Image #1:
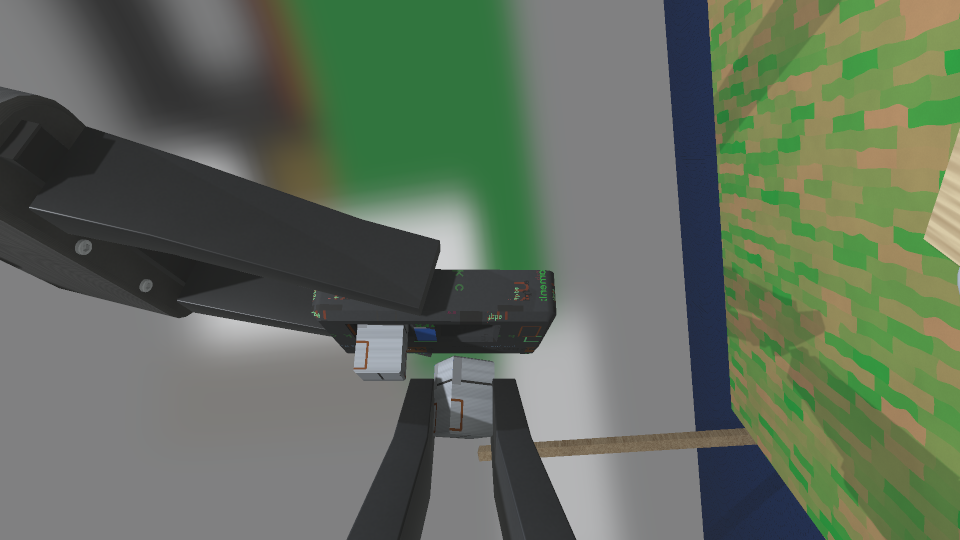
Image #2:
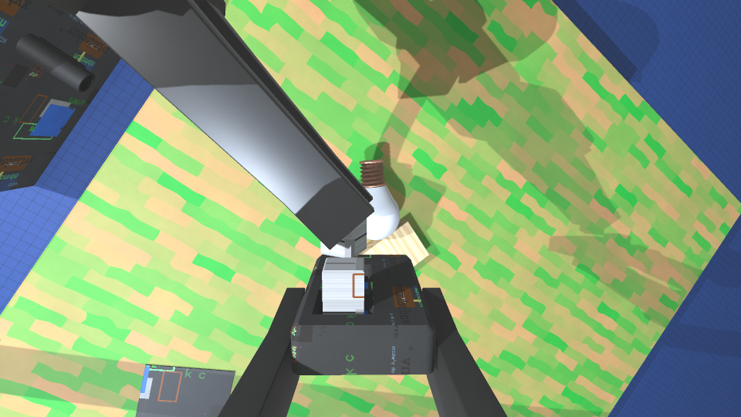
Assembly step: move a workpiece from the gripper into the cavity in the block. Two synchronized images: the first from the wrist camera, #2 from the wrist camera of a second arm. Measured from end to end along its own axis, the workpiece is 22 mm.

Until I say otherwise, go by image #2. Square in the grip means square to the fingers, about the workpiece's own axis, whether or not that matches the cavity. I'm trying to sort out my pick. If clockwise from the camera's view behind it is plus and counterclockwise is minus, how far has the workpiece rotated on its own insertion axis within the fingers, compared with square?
26°

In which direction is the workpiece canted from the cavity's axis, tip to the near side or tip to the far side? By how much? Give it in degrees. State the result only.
2° to the far side

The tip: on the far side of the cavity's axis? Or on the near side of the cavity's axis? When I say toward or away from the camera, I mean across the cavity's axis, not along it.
Near side

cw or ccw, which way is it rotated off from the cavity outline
cw
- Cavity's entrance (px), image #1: [467, 333]
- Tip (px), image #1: [464, 362]
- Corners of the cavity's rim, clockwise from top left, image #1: [439, 325], [495, 326], [492, 340], [441, 340]
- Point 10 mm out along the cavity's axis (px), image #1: [467, 364]
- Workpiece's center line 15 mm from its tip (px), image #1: [462, 410]
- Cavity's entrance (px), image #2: [347, 272]
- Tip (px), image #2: [344, 252]
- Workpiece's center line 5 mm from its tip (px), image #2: [344, 240]
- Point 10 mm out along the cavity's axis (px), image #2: [347, 250]
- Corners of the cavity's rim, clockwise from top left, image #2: [328, 265], [368, 265], [368, 280], [324, 280]
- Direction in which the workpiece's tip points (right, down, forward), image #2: [-0.01, 0.97, 0.24]
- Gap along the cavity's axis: 10 mm
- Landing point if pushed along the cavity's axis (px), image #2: [344, 273]
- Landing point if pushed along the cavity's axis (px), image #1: [464, 332]

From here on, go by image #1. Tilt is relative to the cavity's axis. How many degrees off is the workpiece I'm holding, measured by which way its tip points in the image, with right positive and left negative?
2°
